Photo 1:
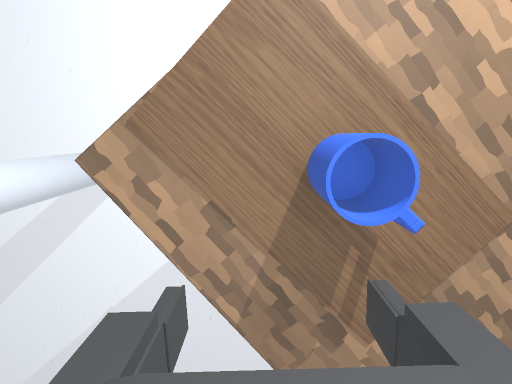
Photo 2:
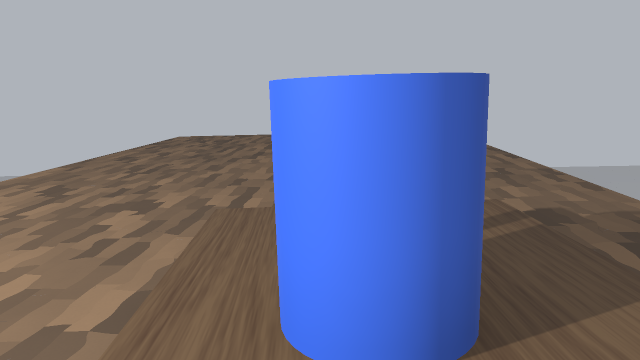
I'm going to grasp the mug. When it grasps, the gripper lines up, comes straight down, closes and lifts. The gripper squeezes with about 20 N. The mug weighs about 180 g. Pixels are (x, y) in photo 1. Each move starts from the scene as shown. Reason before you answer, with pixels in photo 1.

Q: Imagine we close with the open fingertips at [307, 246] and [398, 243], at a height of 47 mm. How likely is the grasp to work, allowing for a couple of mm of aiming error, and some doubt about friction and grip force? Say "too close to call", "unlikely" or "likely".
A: Way in: clear.
Between the pads: nothing. They close 7 mm to the side of it.
Answer: unlikely

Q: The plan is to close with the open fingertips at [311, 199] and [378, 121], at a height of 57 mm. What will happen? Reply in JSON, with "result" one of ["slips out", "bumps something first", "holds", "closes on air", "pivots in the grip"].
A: Way in: clear.
The fingers overlap it by 27 mm from their tips.
Width at the pads: 66 mm
Once gripped, the pads press on it about 20° from head-on.
Weight: about 180 g
Center of mass: [358, 177], 27 mm horizontally from the middle of where it's gripped
The pads can hold that.
Answer: {"result": "holds"}
